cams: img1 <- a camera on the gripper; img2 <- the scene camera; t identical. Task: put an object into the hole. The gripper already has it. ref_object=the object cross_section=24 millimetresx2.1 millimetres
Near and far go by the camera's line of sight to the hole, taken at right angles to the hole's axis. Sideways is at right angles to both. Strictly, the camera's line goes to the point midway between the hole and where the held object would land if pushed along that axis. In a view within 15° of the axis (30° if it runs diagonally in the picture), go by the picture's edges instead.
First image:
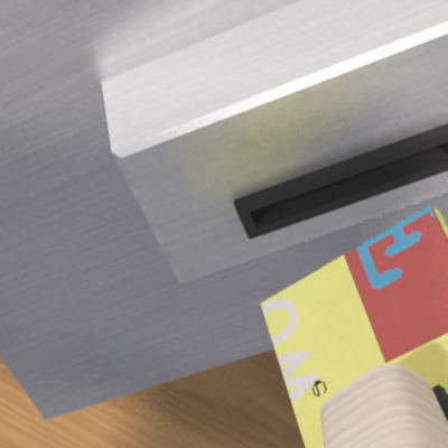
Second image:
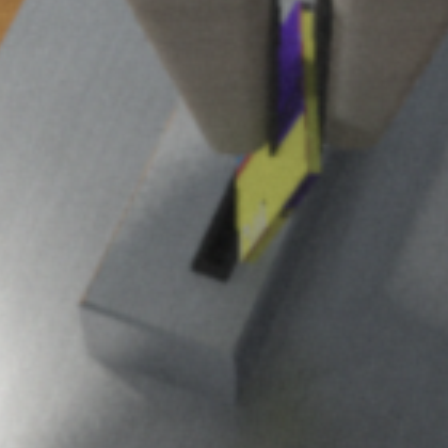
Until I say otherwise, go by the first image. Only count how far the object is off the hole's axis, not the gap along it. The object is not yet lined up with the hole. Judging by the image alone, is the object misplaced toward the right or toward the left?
Toward the left

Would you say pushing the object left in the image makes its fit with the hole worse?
Yes

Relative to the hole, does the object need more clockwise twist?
Yes.

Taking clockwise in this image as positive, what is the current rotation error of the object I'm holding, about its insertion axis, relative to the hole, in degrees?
-25°

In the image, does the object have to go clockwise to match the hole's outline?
Yes.

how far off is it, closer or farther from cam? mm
farther, 1 mm

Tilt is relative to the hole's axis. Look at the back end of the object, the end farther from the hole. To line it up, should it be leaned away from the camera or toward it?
Toward it

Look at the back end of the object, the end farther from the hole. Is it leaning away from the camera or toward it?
Away
